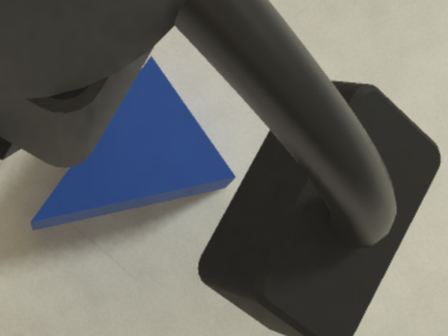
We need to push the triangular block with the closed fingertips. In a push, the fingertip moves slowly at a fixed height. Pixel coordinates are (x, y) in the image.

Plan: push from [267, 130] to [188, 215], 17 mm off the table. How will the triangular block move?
It slides, and turns clockwise by about 40° (seen from above).
